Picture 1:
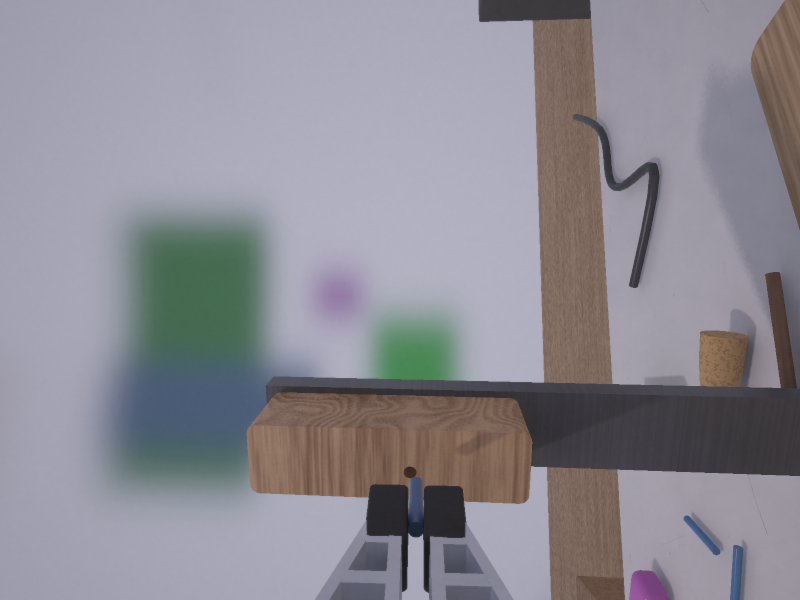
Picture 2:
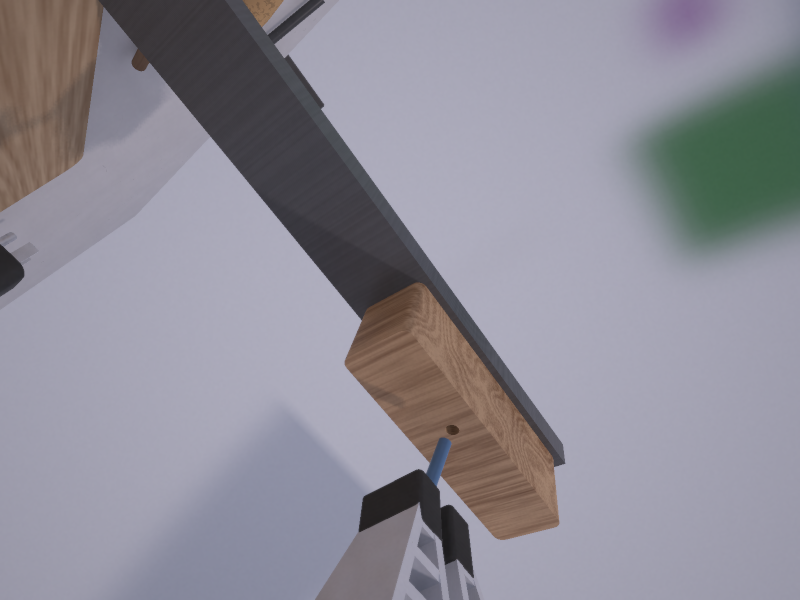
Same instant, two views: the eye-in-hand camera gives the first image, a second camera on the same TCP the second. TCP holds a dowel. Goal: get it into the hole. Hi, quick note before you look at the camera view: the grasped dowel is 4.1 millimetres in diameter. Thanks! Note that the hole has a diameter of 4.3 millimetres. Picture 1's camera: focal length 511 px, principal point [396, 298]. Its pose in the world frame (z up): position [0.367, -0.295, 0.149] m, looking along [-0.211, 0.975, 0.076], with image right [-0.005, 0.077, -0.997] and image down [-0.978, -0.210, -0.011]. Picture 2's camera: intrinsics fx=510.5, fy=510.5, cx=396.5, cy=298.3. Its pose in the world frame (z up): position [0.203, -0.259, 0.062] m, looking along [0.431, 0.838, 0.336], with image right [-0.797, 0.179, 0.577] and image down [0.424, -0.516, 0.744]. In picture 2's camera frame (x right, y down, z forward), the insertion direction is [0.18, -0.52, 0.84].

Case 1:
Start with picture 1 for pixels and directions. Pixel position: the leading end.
[416, 483]
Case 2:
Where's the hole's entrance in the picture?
[410, 472]
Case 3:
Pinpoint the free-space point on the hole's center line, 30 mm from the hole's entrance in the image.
[404, 532]
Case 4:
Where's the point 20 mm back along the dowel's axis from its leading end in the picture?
[416, 510]
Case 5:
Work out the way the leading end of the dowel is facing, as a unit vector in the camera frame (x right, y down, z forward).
[0.04, -0.02, 1.00]
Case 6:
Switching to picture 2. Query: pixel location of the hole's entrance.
[452, 430]
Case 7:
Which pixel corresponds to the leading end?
[445, 442]
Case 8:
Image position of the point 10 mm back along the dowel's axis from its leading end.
[435, 468]
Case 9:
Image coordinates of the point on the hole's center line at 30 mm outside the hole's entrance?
[442, 512]
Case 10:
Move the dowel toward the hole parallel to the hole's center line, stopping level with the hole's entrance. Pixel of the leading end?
[447, 425]
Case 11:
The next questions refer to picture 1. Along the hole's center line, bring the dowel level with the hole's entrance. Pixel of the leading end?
[417, 471]
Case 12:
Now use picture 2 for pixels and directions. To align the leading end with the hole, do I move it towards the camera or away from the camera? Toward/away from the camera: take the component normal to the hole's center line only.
away
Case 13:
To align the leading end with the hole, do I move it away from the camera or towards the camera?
away
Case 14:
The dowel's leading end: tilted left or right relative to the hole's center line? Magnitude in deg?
10° right
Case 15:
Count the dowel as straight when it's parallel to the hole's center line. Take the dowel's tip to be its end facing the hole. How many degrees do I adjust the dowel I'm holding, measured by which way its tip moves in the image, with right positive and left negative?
-10°
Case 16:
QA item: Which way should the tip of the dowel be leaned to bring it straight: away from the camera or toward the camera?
The tip should be leaned 5° away from the camera.
